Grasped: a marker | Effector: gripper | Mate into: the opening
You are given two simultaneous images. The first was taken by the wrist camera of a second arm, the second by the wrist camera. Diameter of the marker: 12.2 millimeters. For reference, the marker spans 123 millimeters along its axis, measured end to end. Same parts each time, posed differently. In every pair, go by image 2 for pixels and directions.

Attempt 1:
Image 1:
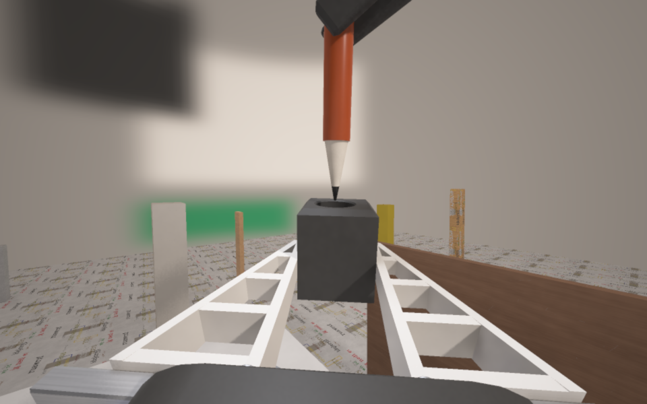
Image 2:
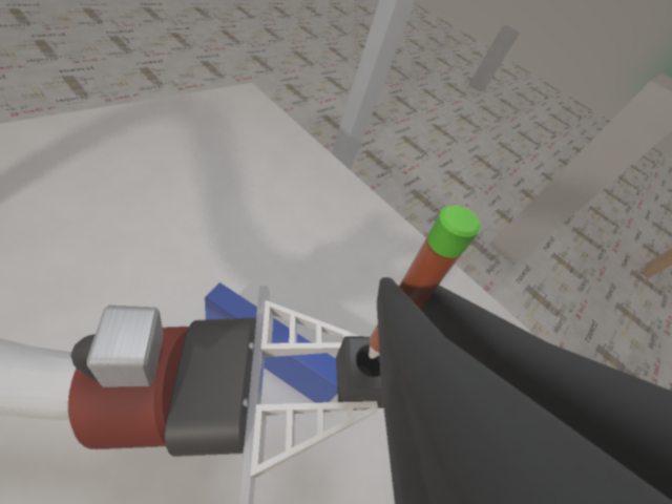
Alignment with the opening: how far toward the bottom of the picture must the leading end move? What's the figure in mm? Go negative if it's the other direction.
0.0
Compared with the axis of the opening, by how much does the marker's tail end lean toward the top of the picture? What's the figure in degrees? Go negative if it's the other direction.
0
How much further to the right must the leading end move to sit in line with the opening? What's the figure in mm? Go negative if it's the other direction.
1.8
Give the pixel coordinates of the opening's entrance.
(372, 360)
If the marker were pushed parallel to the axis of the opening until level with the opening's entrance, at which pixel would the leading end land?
(368, 360)
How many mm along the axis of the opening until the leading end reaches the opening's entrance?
1.8 mm

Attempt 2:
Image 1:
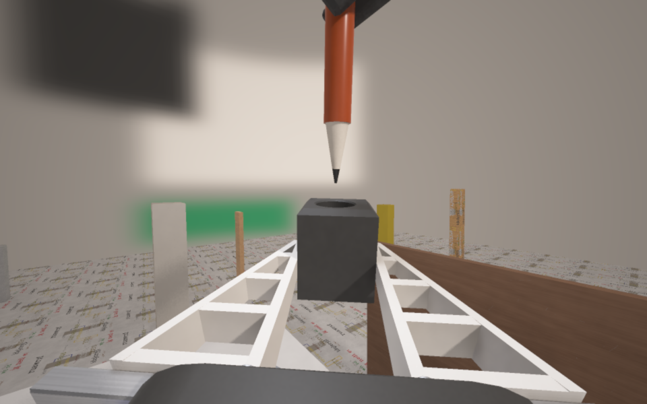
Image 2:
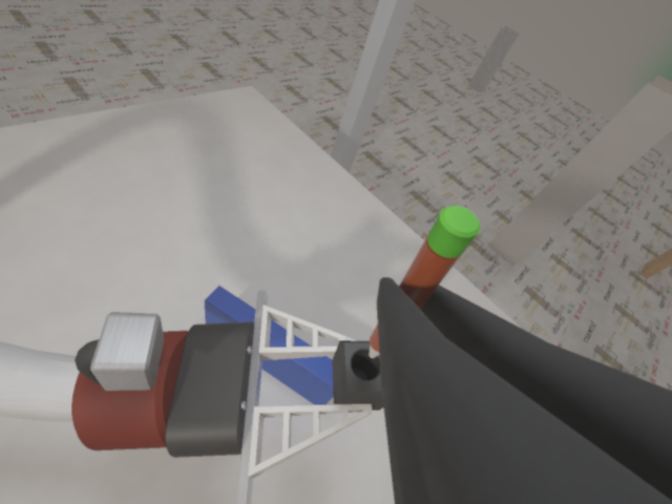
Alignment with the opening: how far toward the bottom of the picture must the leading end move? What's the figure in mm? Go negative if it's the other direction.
0.0
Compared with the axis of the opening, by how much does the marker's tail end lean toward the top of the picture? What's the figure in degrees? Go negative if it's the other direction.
0
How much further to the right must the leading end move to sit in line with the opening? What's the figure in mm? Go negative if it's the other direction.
0.0
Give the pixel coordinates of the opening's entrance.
(366, 364)
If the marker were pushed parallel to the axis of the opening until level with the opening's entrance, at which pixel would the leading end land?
(366, 364)
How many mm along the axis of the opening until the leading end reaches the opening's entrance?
9.6 mm
